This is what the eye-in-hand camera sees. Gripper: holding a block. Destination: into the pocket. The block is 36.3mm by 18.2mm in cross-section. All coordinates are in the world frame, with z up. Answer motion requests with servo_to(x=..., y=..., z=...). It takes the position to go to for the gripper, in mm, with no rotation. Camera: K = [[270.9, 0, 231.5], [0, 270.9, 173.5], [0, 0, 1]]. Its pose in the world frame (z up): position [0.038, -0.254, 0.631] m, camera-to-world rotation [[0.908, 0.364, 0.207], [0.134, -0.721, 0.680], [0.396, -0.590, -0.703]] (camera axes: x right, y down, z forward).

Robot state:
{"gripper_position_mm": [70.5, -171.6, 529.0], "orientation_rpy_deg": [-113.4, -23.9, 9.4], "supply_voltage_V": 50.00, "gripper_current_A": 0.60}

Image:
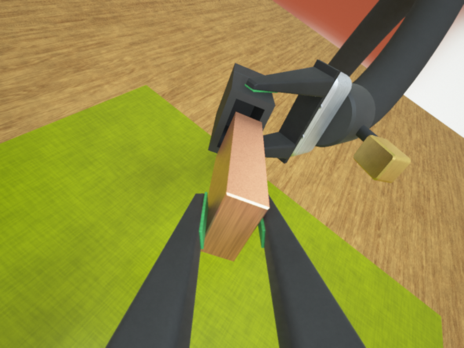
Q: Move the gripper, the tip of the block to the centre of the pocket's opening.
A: servo_to(x=70.2, y=-160.9, z=529.9)
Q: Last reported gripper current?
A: 0.60 A
